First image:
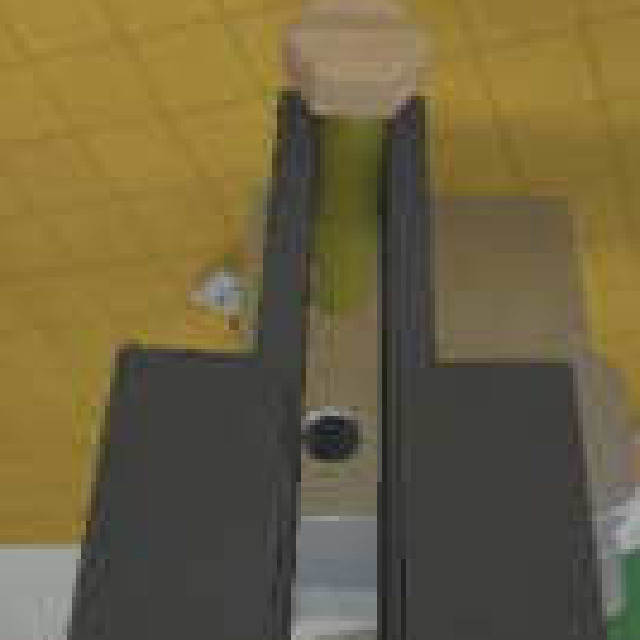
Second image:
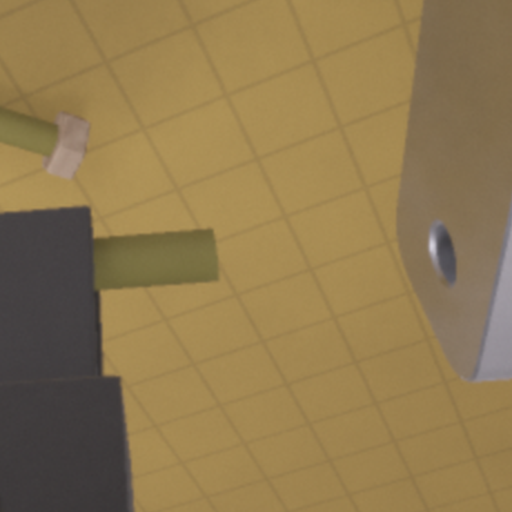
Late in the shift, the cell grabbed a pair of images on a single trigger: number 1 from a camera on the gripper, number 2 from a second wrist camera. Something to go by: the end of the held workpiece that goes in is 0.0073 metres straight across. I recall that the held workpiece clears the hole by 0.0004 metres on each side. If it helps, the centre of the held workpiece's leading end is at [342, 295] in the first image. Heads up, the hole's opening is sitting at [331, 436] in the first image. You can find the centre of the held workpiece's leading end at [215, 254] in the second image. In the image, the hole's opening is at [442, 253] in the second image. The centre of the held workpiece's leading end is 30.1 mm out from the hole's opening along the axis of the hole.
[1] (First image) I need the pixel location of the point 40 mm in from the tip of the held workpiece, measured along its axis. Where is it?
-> [355, 50]

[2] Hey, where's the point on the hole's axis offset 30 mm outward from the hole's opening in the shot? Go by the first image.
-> [340, 317]

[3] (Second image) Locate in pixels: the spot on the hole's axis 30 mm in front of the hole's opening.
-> [220, 273]

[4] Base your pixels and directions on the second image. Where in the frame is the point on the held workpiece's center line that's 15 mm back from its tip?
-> [108, 263]

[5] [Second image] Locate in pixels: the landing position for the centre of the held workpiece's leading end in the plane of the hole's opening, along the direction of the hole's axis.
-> [432, 235]

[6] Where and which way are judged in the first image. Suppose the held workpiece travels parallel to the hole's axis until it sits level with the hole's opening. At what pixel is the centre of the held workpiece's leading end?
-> [332, 416]

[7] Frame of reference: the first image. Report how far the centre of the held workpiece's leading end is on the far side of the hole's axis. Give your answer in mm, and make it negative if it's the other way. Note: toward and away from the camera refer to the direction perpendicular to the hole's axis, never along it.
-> 3.4

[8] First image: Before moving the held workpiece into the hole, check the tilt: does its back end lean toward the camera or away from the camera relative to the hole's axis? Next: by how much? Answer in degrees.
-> away, 1 deg

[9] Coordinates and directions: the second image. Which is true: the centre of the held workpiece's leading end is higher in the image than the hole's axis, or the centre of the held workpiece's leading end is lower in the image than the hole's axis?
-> higher
